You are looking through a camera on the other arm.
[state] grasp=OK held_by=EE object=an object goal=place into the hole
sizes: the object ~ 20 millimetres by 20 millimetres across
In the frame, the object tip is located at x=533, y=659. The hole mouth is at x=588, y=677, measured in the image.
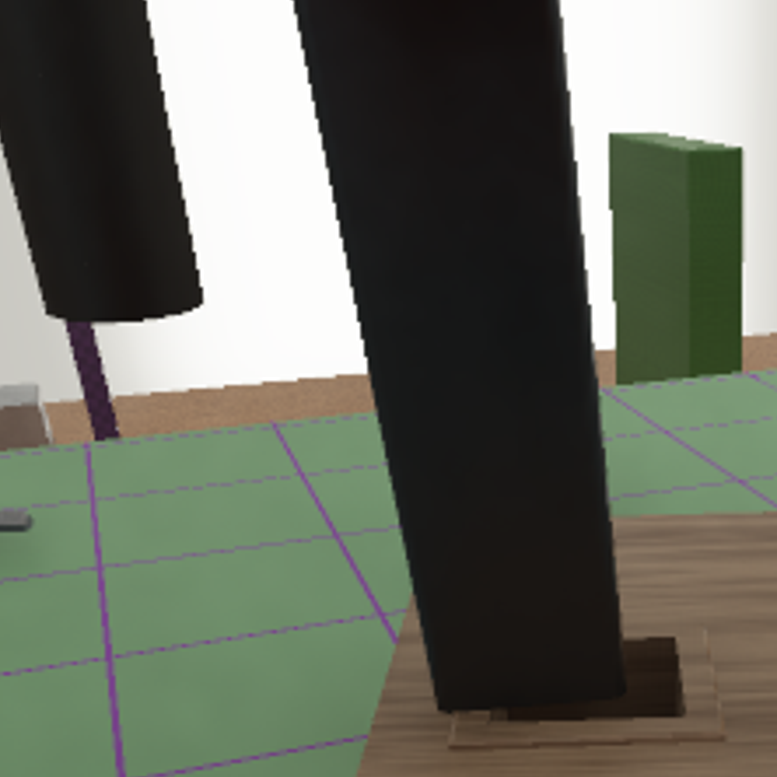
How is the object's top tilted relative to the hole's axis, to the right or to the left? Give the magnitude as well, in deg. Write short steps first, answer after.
Tip at x=533, y=659
50 mm back along its center line: x=458, y=149
If it were straight, that would be at x=491, y=141
The difference has a component of 32.3 px to the left
At about 11.5 px/mm, that's 32.3 / 11.5 = 2.8 mm
Its top leans asin(2.8 / 50) = 3° that way, so its tip points to the right
So: left, 3°
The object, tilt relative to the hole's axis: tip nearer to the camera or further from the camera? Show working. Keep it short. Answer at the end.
If it were straight, the object would be seen about 66° from end-on
It's seen about 61° from end-on
Its top leans 66 - 61 = 5° nearer to the camera, so its tip points further from the camera
So: further
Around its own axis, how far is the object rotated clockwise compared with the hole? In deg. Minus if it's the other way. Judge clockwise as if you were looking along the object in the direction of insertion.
-1
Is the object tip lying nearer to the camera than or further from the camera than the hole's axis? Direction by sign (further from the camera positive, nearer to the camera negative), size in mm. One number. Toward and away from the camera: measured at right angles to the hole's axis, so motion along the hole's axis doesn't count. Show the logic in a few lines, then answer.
Tip at x=533, y=659, hole at x=588, y=677
Gap along the axis ≈ 1.4 mm
Pushed straight in, it lands at x=534, y=670
Its miss has a component of 9.5 px further from the camera
Scale that way ≈ 3.86 px/mm
Offset = 9.5 / 3.86 = 2.5 mm
So: 2.5
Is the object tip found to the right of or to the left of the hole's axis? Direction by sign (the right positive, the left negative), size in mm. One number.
-5.8
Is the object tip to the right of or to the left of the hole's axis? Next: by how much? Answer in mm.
left, 5.8 mm
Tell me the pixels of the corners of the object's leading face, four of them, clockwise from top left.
x=449, y=624, x=620, y=609, x=627, y=697, x=436, y=714
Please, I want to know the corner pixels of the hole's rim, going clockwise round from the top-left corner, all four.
x=499, y=642, x=675, y=636, x=686, y=716, x=488, y=723
